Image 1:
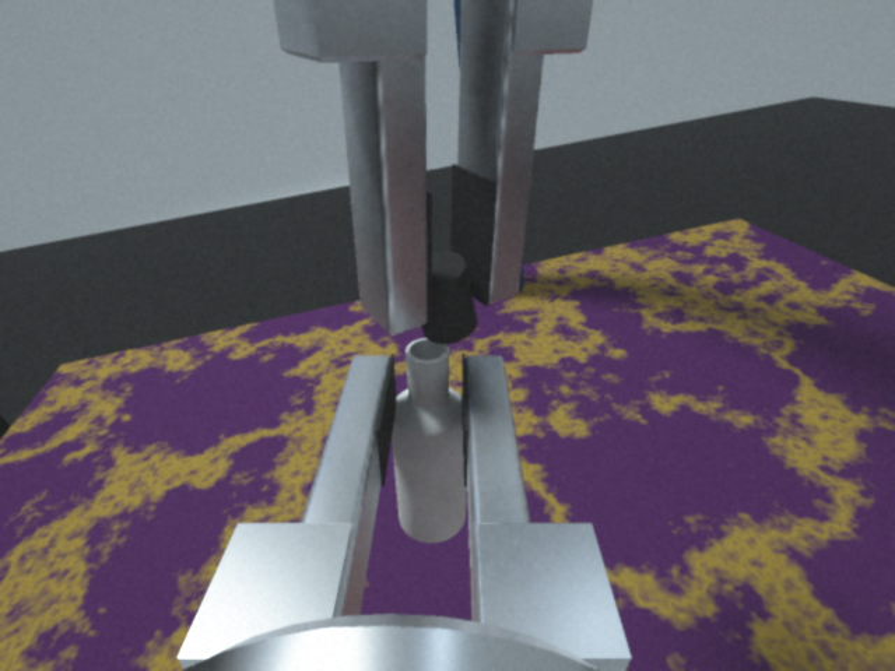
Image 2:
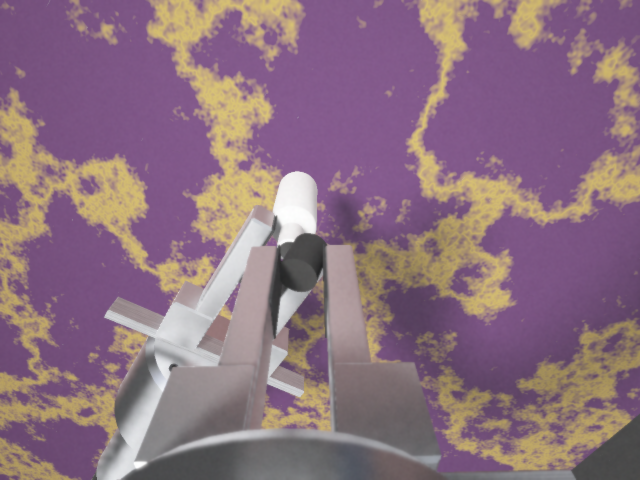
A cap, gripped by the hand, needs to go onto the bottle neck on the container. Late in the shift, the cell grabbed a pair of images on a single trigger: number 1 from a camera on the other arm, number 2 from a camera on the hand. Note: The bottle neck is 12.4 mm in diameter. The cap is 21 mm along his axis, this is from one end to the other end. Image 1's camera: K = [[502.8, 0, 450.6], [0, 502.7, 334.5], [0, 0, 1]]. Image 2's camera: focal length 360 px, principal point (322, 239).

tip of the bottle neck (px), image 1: (427, 349)
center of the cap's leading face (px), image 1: (450, 325)
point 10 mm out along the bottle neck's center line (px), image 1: (426, 319)
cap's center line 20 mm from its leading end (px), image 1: (435, 271)
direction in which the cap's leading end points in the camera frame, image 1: [0.19, 0.73, 0.66]
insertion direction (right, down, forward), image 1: [0.00, 0.84, 0.55]
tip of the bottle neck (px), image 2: (289, 250)
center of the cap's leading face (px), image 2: (310, 248)
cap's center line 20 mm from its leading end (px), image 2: (297, 274)
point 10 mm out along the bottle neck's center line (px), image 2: (288, 262)
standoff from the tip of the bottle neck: 3 mm
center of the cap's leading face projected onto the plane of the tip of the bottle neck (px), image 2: (310, 245)
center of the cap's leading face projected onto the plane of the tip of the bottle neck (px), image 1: (450, 334)

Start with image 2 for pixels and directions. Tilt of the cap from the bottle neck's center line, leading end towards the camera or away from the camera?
towards

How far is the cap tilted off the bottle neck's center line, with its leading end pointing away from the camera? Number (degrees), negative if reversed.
-3.0

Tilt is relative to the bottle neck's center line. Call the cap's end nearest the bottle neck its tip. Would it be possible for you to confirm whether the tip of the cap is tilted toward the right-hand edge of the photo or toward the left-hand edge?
It is tilted toward the right-hand edge.

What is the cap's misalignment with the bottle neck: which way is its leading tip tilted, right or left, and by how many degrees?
Right, 14.0 degrees

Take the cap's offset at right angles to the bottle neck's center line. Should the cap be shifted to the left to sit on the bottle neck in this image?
Yes

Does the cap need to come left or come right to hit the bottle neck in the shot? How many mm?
Left, 10 mm

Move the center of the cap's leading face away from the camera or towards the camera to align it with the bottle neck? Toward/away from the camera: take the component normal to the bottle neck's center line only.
away
